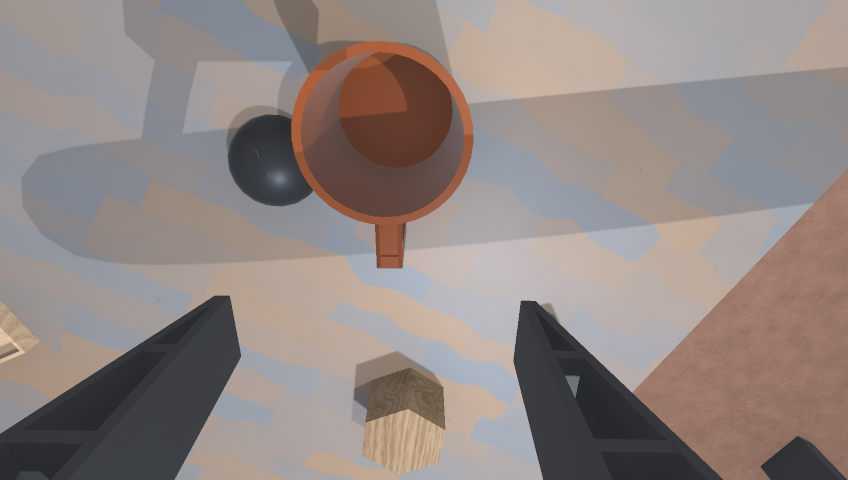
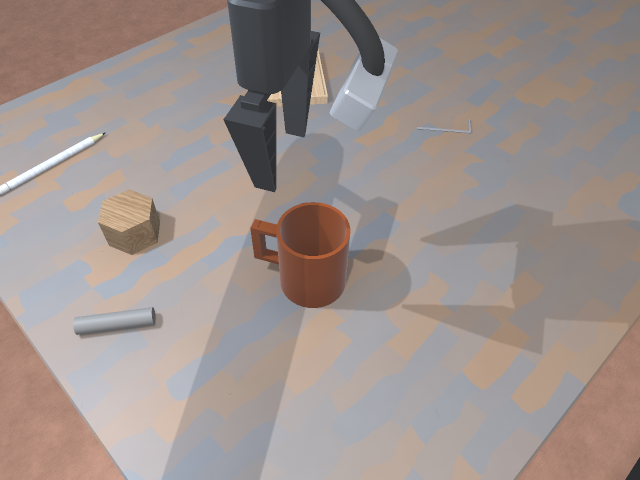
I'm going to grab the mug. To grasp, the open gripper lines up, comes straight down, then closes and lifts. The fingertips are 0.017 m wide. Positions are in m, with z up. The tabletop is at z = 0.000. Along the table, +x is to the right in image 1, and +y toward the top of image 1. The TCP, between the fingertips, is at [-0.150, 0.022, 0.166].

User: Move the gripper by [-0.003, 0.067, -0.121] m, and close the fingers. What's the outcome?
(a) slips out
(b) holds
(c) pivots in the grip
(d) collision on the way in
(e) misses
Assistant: a

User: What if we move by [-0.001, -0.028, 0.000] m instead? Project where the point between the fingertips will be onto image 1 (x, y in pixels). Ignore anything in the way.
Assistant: [376, 421]

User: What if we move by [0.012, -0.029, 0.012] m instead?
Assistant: [427, 465]

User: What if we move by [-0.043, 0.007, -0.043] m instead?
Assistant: [249, 228]
